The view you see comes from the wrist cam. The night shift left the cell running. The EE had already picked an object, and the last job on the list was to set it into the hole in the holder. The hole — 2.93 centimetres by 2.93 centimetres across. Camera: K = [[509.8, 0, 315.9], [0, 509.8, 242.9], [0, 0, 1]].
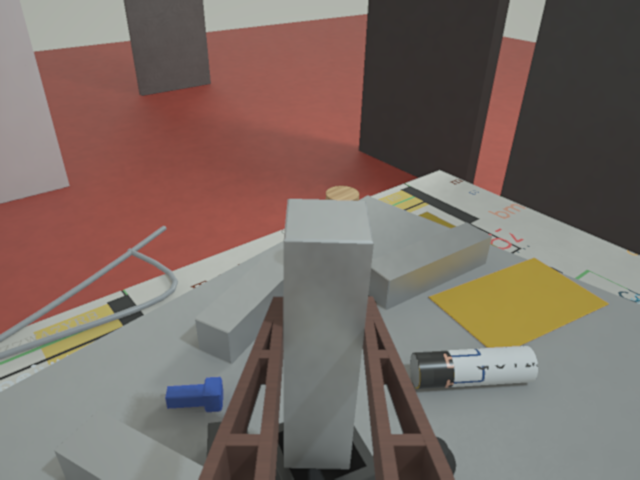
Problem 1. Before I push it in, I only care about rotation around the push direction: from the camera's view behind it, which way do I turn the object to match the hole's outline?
Counterclockwise
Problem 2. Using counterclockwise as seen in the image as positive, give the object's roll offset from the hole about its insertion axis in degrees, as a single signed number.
-24.0
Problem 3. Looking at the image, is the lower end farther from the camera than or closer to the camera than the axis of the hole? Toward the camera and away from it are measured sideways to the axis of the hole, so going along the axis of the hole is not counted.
farther
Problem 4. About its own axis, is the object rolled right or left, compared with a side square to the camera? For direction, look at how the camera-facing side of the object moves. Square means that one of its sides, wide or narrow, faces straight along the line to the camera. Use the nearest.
right
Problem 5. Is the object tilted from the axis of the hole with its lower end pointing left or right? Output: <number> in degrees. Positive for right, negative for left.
-0.9
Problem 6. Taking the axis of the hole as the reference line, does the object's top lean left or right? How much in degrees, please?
right, 0.9°
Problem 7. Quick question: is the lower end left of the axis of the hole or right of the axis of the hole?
left
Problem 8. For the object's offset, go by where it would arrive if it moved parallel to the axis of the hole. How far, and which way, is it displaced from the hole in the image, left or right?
1.3 mm left
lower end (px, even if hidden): [316, 441]
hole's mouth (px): [319, 449]
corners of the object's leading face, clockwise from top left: [288, 416], [344, 417], [347, 468], [285, 467]
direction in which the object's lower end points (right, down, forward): [-0.03, 0.85, 0.53]
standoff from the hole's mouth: 1.9 mm
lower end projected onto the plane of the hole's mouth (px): [316, 444]
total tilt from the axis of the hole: 1.0°
